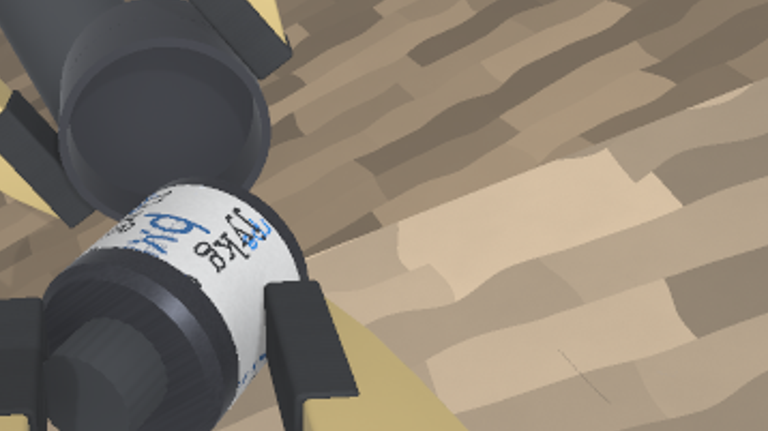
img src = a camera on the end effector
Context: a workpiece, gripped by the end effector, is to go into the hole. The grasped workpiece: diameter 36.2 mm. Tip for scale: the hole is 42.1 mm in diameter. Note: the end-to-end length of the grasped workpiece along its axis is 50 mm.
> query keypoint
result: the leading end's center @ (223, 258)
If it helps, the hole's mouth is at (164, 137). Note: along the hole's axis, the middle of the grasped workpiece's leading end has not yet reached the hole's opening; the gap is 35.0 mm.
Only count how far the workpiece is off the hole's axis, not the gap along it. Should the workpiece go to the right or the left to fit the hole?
It should go to the left.

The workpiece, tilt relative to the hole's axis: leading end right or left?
Right

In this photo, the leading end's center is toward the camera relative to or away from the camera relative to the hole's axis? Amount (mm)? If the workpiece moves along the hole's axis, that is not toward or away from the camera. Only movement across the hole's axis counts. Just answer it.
Away, 11.2 mm

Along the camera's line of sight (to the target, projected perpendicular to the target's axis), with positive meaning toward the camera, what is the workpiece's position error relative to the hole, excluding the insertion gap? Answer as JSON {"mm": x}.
{"mm": -11.2}
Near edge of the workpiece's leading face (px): (213, 182)
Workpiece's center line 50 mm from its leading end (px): (82, 403)
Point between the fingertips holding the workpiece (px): (154, 327)
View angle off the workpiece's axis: 40.3 degrees
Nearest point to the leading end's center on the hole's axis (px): (175, 214)
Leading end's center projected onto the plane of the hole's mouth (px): (205, 176)
